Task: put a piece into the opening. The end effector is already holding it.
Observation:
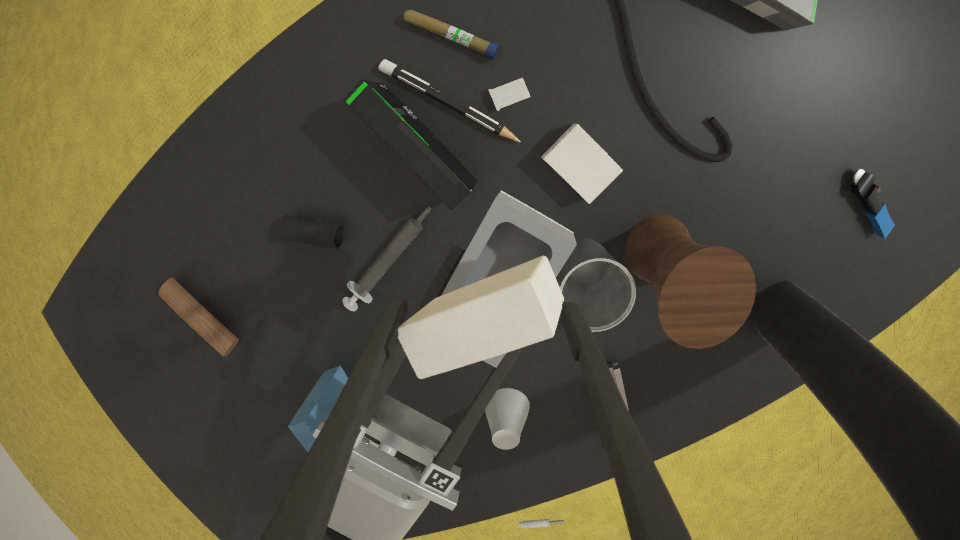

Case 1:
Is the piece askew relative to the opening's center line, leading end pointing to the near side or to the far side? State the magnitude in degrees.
2° to the far side
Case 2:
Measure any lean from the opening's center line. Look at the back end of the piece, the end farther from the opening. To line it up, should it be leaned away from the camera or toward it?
Away
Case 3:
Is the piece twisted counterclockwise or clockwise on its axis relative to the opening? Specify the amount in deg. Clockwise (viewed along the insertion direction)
36° clockwise
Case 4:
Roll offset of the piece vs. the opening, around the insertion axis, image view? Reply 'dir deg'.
cw 36
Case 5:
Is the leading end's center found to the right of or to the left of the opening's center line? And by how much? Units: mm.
1.5 mm right
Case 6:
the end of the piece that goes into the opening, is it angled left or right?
right
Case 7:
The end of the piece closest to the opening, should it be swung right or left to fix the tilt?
It should be swung left.
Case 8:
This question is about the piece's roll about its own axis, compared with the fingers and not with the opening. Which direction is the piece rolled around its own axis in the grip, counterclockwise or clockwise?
Counterclockwise
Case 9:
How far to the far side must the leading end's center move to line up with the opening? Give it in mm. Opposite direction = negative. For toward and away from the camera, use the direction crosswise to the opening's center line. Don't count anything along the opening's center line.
3.0
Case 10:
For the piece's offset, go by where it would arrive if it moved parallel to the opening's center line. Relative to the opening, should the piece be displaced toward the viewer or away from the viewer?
Away from the viewer
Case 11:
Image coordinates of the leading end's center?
(496, 300)
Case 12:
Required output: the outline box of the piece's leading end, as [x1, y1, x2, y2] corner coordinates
[432, 254, 565, 341]
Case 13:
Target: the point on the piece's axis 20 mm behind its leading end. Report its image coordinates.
(482, 317)
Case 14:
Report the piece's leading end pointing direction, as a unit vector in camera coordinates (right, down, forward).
[0.26, -0.22, 0.94]
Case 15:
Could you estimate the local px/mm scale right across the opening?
2.4
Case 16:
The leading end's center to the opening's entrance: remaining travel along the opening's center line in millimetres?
19.1 mm
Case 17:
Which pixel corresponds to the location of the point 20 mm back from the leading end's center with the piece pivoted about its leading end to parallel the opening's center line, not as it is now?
(490, 322)
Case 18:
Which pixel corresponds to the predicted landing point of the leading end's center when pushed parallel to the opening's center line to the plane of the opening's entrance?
(501, 283)
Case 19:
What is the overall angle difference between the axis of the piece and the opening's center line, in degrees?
8
